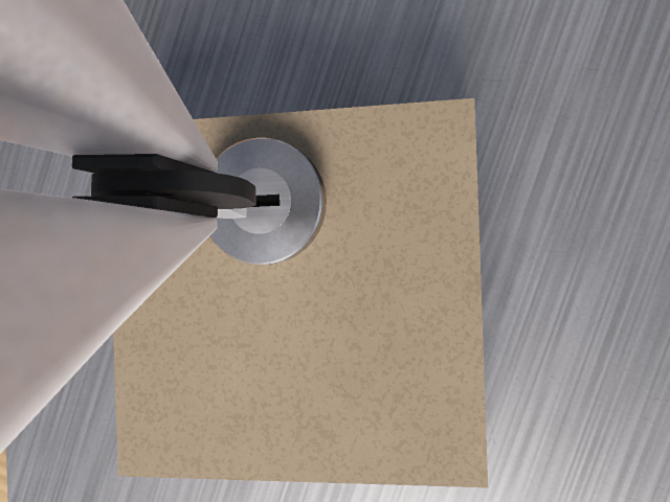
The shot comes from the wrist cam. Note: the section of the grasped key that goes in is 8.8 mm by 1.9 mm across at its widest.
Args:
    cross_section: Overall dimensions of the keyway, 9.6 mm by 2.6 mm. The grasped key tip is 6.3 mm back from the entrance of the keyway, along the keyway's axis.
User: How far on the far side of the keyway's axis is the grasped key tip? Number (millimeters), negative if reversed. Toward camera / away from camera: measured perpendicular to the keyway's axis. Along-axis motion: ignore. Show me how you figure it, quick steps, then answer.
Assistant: Tip at (229, 214), keyway at (259, 201)
Gap along the axis ≈ 6.3 mm
Pushed straight in, it lands at (239, 215)
Its miss has a component of 17.1 px away from the camera
Scale that way ≈ 4.26 px/mm
Offset = 17.1 / 4.26 = 4.0 mm
Final answer: 4.0
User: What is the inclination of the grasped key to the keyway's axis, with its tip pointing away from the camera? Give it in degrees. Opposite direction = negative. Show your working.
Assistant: Tip at (229, 214)
30 mm back along its center line: (185, 195)
If it were straight, that would be at (168, 205)
The difference has a component of 13.9 px towards the camera
At about 5.58 px/mm, that's 13.9 / 5.58 = 2.5 mm
Its rear end leans asin(2.5 / 30) = 5° that way, so its tip points away from the camera
Final answer: 5
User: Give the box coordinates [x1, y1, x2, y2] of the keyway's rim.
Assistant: [238, 194, 280, 207]
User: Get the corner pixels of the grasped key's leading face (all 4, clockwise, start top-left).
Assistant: (223, 209), (235, 209), (235, 218), (223, 218)
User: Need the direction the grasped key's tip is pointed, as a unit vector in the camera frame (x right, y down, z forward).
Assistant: [0.08, 0.05, 1.00]
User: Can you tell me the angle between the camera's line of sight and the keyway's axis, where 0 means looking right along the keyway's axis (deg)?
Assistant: 17°
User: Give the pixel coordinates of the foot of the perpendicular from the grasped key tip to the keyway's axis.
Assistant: (250, 198)
